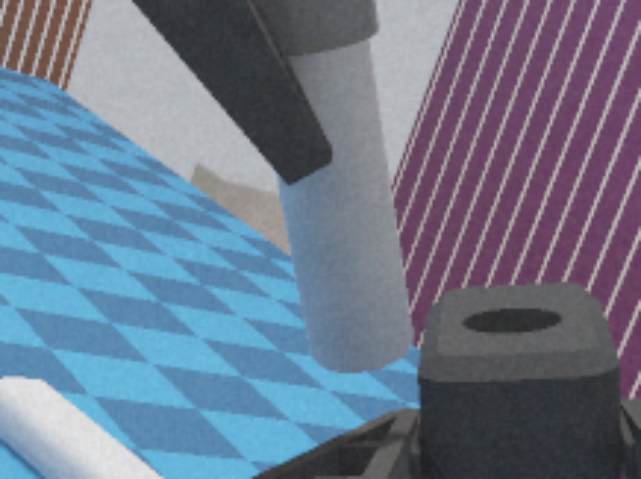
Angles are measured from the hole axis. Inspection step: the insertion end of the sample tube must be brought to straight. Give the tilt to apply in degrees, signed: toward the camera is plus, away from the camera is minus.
10°
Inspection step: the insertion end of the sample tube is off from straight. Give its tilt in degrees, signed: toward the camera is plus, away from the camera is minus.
-10°
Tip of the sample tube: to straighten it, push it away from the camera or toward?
Toward
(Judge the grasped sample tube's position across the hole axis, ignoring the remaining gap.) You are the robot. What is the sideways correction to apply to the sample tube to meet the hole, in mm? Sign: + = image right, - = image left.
+16.4 mm
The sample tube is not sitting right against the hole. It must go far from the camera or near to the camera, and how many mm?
Far from the camera, by 14.8 mm.
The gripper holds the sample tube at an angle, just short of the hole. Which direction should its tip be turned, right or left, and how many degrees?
Left, 4 degrees
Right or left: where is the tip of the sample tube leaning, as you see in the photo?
right
